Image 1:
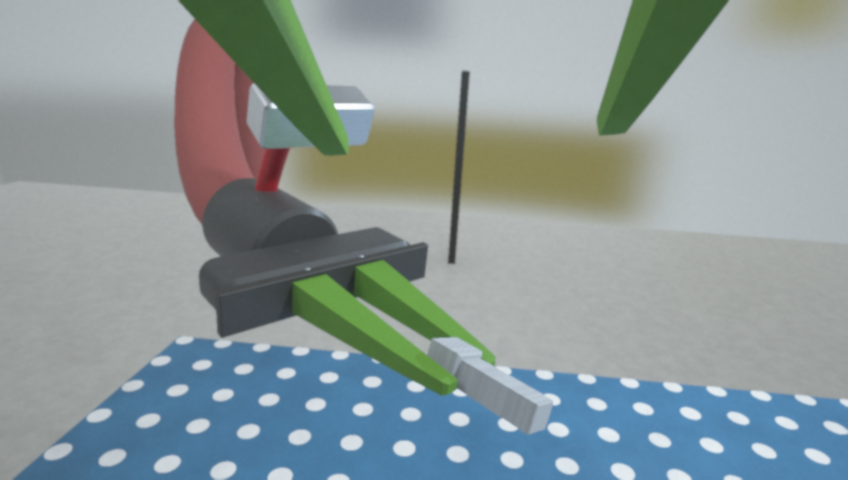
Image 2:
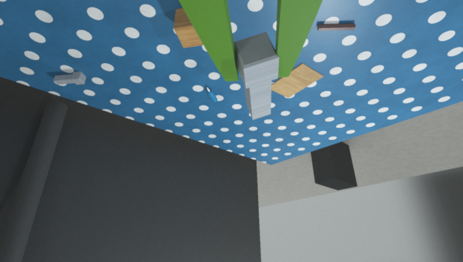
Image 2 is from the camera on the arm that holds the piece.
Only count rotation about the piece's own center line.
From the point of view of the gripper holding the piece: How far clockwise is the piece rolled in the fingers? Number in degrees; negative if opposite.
-17
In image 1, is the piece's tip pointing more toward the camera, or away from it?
Toward
